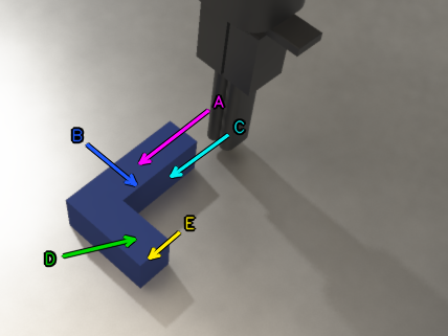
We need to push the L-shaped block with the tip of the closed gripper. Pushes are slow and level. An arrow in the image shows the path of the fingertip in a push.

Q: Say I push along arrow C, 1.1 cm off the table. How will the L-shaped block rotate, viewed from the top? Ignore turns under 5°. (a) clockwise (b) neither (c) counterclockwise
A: b
